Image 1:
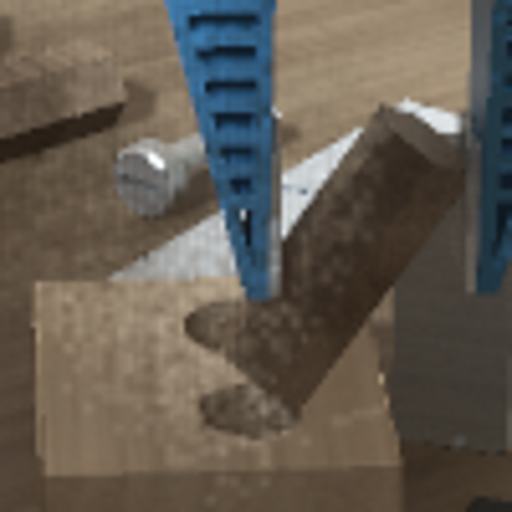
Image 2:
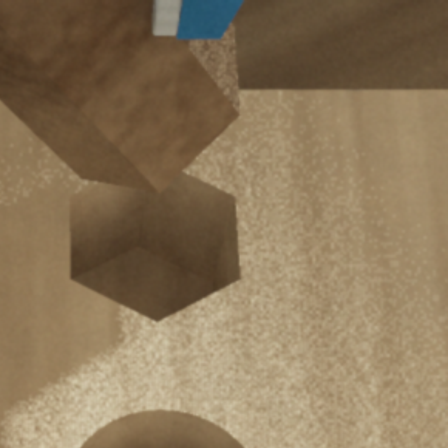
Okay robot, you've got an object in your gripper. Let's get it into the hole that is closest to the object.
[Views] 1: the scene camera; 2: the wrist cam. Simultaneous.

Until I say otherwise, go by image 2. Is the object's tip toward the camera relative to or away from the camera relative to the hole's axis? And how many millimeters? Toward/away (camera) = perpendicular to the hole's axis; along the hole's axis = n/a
Away, 6 mm
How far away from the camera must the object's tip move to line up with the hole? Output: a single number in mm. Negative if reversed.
-6
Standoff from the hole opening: 12 mm
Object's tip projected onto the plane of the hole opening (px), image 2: (144, 183)
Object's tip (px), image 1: (261, 366)
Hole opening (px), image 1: (252, 409)
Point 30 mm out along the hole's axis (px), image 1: (254, 253)
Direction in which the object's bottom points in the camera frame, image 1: [-0.57, 0.79, 0.23]
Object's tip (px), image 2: (155, 104)
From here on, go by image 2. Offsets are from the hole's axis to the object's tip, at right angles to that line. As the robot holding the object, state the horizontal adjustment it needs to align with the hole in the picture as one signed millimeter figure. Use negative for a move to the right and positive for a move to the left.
-2 mm
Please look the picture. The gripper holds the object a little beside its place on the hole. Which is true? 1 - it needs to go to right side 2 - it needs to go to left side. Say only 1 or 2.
1
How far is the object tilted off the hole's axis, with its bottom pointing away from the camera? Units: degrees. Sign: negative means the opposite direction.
9
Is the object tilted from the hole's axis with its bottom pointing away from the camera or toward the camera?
Away
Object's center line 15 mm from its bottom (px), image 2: (74, 10)
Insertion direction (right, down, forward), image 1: [-0.04, 0.92, 0.40]
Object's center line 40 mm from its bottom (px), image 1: (396, 181)
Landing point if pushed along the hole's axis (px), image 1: (260, 429)
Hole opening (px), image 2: (153, 237)
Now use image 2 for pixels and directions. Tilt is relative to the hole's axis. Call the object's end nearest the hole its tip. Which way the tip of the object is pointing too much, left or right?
It points too much to the right.
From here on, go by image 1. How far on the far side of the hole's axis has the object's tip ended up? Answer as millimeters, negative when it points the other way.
-7
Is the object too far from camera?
No
